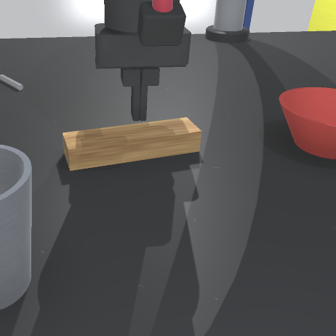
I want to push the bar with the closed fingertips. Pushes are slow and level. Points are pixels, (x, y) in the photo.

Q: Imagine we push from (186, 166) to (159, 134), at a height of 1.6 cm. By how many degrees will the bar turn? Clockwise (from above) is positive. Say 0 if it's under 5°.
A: -23
